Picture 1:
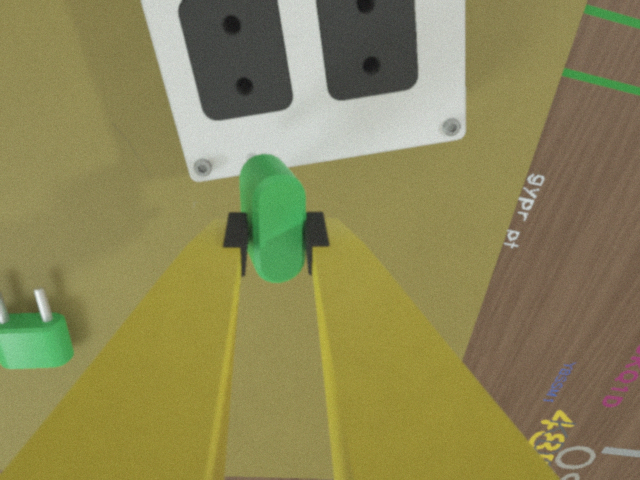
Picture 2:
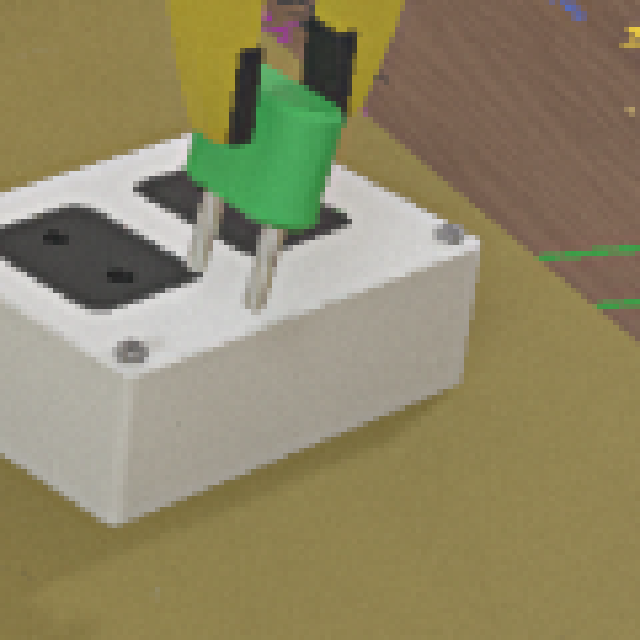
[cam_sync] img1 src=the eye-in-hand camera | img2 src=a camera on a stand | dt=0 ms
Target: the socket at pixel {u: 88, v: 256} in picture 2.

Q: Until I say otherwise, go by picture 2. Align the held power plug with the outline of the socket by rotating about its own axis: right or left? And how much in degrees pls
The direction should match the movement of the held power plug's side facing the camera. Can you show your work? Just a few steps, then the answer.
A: Across its leading end, its midline runs from (214, 288) to (232, 288)
Matched to the socket, that would run from (215, 289) to (230, 288)
So it's rolled about 10° left
=> Right, 10°

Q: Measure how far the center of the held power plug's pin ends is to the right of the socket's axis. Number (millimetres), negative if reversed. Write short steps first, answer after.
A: Leading end at (223, 288), socket at (88, 256)
Gap along the axis ≈ 11.6 mm
Pushed straight in, it lands at (217, 342)
Its miss has a component of 137.4 px right
Scale that way ≈ 5.16 px/mm
Offset = 137.4 / 5.16 = 26.6 mm
=> 26.6

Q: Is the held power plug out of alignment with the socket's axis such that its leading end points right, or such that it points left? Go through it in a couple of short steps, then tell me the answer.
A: Leading end at (223, 288)
30 mm back along its center line: (264, 139)
If it were straight, that would be at (240, 144)
The difference has a component of 24.2 px right
At about 5.36 px/mm, that's 24.2 / 5.36 = 4.5 mm
Its tail end leans asin(4.5 / 30) = 9° that way, so its leading end points left
=> Left

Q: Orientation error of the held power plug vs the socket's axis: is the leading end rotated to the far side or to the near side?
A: Near side

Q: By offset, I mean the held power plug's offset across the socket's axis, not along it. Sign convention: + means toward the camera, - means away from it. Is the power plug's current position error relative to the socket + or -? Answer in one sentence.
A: The error is +.
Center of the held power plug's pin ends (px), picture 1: (253, 185)
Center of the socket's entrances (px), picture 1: (238, 56)
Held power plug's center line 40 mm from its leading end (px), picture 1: (280, 232)
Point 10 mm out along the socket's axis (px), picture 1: (236, 62)
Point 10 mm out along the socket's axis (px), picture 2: (92, 210)
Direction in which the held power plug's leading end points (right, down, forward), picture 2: [-0.26, 0.95, 0.17]
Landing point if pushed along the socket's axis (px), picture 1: (254, 173)
